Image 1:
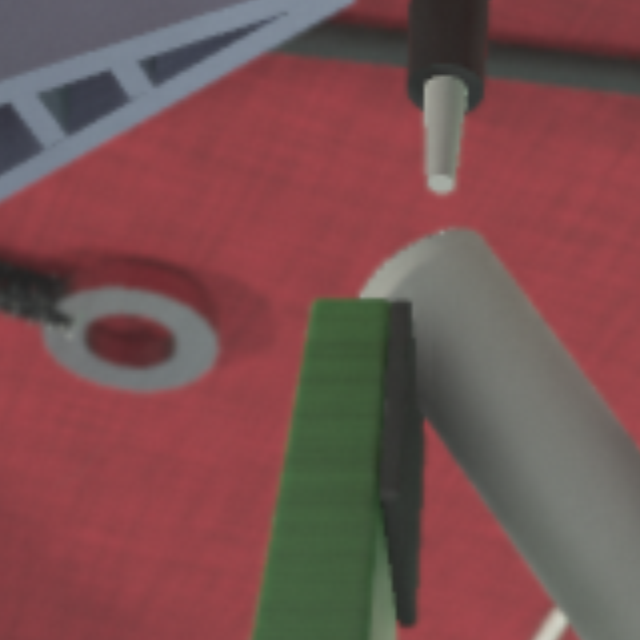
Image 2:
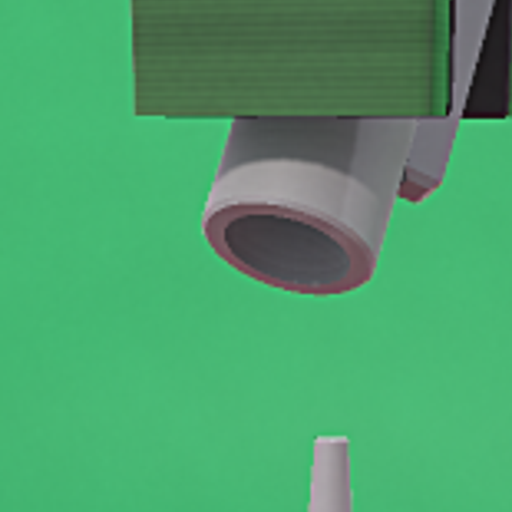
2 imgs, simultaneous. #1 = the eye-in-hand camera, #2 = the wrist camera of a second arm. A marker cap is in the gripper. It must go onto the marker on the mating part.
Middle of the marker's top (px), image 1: (440, 184)
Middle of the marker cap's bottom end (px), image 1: (419, 278)
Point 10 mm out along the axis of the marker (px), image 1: (435, 289)
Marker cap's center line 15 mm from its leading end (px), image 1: (534, 438)
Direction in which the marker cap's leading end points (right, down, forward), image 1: [-0.55, -0.75, 0.38]
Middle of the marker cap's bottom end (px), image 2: (286, 250)
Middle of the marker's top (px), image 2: (331, 439)
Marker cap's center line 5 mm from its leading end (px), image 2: (309, 176)
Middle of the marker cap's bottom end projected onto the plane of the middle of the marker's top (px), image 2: (284, 439)
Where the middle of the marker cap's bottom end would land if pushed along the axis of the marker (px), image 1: (425, 160)
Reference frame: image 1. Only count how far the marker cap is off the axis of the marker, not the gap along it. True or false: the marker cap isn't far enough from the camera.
True
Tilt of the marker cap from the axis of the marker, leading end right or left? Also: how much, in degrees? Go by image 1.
34.0° left
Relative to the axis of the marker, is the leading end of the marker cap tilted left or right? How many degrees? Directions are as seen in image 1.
34.0° left
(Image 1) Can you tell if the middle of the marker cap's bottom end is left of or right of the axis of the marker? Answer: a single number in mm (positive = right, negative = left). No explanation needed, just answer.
-1.2
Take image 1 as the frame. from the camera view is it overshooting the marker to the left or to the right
to the left
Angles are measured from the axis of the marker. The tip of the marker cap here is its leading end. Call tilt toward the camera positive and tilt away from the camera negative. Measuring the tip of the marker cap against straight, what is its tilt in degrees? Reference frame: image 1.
+5.0°
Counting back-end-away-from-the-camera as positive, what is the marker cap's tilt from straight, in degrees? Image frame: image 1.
5.0 degrees
